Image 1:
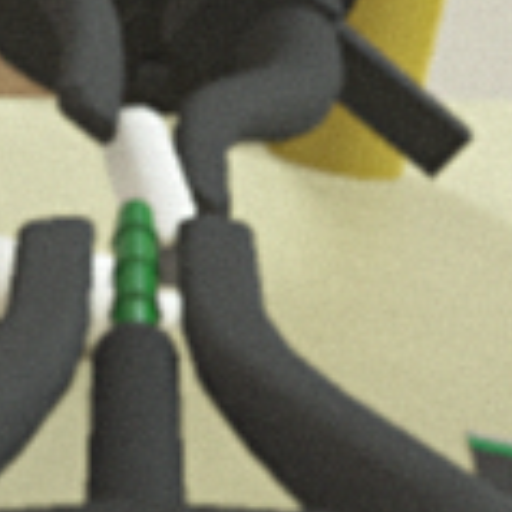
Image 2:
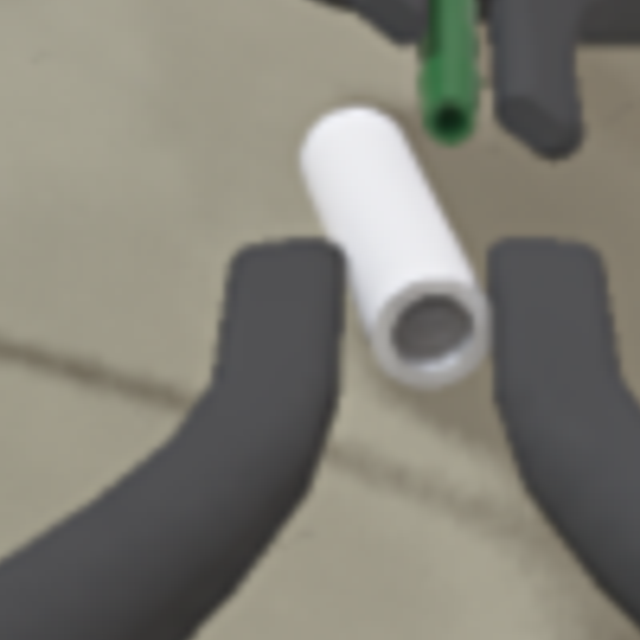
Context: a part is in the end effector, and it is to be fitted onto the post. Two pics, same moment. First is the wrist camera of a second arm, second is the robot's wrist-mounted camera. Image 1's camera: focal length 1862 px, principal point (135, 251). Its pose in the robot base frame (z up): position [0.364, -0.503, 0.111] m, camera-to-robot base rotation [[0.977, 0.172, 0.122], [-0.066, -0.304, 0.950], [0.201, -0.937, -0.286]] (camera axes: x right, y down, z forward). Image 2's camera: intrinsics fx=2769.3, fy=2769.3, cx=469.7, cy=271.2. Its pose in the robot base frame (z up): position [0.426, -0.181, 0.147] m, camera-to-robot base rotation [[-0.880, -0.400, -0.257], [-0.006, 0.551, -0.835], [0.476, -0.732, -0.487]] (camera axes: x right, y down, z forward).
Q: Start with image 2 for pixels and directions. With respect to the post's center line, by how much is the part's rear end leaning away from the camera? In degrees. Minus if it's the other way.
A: 0
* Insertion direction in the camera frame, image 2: [-0.02, -0.44, 0.90]
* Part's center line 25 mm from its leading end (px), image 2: (430, 327)
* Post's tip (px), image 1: (135, 215)
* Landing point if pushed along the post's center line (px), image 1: (173, 271)
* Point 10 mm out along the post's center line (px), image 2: (452, 183)
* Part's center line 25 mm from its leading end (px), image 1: (133, 141)
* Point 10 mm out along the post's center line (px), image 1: (135, 175)
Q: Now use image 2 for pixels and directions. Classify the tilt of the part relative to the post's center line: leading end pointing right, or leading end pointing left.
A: Left
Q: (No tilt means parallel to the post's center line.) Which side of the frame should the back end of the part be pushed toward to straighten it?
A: Left
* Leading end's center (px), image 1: (173, 265)
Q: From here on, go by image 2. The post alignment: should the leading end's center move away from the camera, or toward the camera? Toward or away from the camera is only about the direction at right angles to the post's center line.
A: Toward
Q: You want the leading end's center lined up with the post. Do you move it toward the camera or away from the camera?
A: Toward
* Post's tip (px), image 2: (450, 121)
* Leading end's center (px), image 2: (353, 157)
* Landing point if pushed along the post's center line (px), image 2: (353, 150)
